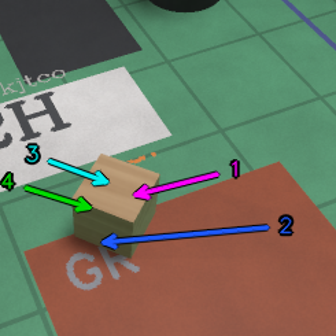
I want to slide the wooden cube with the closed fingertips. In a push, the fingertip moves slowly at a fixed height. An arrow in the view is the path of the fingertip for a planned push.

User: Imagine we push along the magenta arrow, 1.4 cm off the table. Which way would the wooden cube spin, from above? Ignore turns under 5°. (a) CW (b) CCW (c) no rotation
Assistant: c
